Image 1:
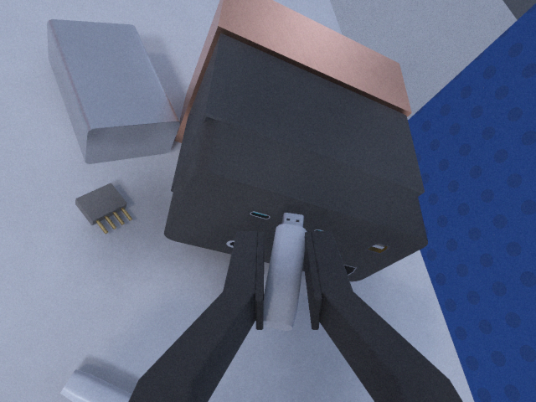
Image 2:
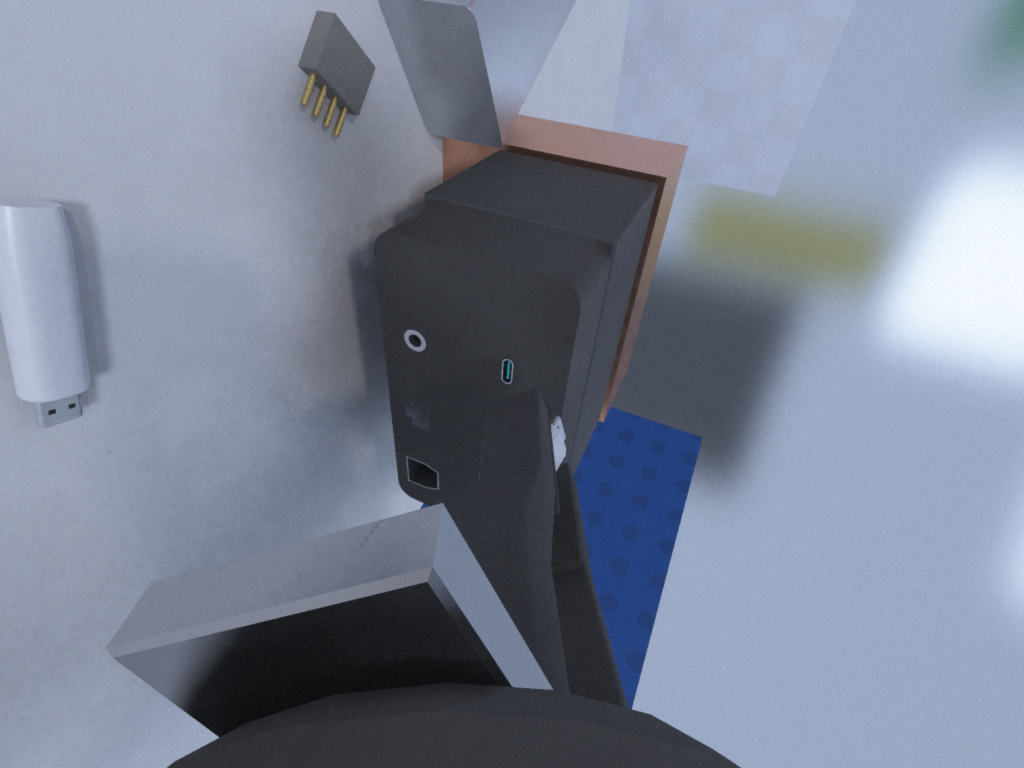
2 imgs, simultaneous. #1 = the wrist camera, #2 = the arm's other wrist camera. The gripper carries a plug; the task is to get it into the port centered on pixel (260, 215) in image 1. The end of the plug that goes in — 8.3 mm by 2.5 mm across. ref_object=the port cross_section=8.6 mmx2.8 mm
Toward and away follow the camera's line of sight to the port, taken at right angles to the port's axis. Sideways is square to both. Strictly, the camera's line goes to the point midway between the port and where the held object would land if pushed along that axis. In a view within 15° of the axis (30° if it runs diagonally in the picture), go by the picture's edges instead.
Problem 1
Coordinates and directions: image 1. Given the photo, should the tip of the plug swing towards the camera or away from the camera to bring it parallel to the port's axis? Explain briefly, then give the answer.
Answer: If it were straight, the plug would be seen about 58° from end-on
It's seen about 55° from end-on
Its back end leans 58 - 55 = 3° towards the camera, so its tip points away from the camera
Final answer: Towards
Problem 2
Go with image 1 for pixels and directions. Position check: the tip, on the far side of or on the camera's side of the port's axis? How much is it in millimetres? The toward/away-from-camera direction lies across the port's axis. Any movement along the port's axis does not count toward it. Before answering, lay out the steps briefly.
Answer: Image 1: tip at (293, 215), port at (260, 215)
Image 2: tip at (559, 427), port at (507, 371)
Let g be the gap along the axis, d the offset away from image 1's camera, and s the offset to the right in image 1
s ≈ 14.1 mm
In image 1 it looks -0.9 mm out along the axis: 0.85 g + 0.52 d - 0.03 s = -0.9
In image 2 it looks 21.6 mm across the axis (right is positive): -0.65 d + 0.76 s = 21.6
Solving: g = 9.7 mm, d = -16.7 mm
Final answer: Camera's side, 16.7 mm
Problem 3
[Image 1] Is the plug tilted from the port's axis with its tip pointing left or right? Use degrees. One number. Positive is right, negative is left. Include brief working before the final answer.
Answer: Tip at (293, 215)
30 mm back along its center line: (283, 285)
If it were straight, that would be at (293, 288)
The difference has a component of 10.9 px left
At about 2.88 px/mm, that's 10.9 / 2.88 = 3.8 mm
Its back end leans asin(3.8 / 30) = 7° that way, so its tip points right
Final answer: 7
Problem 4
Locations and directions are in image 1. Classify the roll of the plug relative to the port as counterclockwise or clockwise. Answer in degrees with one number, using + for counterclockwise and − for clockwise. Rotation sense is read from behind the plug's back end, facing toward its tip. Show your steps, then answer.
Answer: Across its tip, its midline runs from (283, 213) to (304, 216)
Matched to the port, that would run from (284, 211) to (302, 218)
So it's rolled about 25° counterclockwise
Final answer: 25
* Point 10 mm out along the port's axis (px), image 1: (258, 235)
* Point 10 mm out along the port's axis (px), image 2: (493, 390)
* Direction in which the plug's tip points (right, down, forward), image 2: [0.40, -0.45, 0.80]
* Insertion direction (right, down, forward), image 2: [0.40, -0.57, 0.72]
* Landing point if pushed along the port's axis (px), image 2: (570, 407)
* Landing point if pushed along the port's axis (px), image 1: (293, 195)
